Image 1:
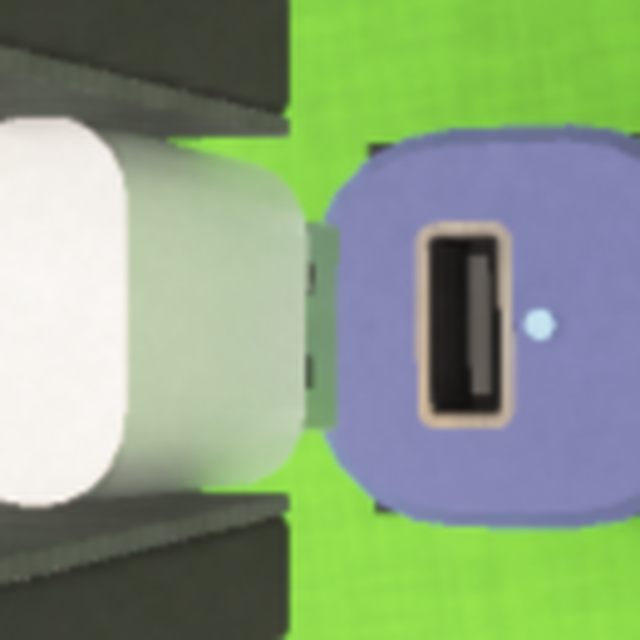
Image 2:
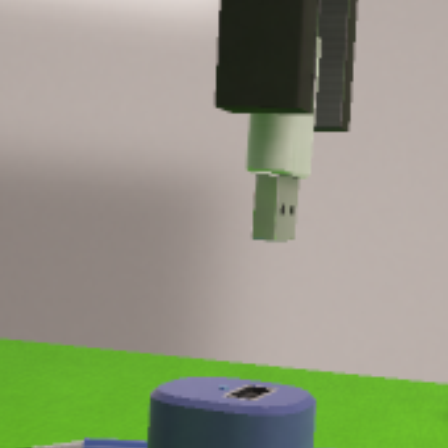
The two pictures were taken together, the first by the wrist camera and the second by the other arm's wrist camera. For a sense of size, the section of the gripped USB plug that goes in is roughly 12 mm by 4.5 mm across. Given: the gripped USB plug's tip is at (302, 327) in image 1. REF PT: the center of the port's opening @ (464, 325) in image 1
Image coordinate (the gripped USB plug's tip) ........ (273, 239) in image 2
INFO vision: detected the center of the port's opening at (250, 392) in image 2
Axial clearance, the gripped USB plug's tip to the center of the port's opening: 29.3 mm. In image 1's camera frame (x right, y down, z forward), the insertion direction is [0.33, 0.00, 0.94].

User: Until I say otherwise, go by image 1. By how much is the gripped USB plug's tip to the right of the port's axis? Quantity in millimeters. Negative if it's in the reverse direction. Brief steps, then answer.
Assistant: Tip at (302, 327), port at (464, 325)
Gap along the axis ≈ 29.3 mm
Pushed straight in, it lands at (432, 325)
Its miss has a component of 32.4 px to the left
Scale that way ≈ 13.84 px/mm
Offset = 32.4 / 13.84 = 2.3 mm
Answer: -2.3

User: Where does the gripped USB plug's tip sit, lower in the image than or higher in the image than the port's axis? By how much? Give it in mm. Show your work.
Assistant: Tip at (302, 327), port at (464, 325)
Gap along the axis ≈ 29.3 mm
Pushed straight in, it lands at (432, 325)
Its miss has a component of 0.2 px toward the bottom of the picture
Scale that way ≈ 14.32 px/mm
Offset = 0.2 / 14.32 = 0.0 mm
Answer: 0.0 mm

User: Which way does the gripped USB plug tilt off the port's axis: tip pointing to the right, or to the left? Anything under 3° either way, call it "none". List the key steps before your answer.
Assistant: Tip at (302, 327)
30 mm back along its center line: (99, 314)
If it were straight, that would be at (107, 331)
The difference has a component of 7.7 px to the left
At about 19.42 px/mm, that's 7.7 / 19.42 = 0.4 mm
Its tail end leans asin(0.4 / 30) = 1° that way, so its tip points to the right
Answer: none
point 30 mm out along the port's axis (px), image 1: (337, 327)
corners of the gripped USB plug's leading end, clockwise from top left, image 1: (267, 226), (340, 225), (338, 430), (265, 429)
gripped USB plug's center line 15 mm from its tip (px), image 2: (279, 158)
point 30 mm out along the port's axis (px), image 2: (262, 234)
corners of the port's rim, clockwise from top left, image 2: (225, 396), (249, 386), (274, 389), (252, 399)
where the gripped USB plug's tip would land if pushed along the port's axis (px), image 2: (262, 394)
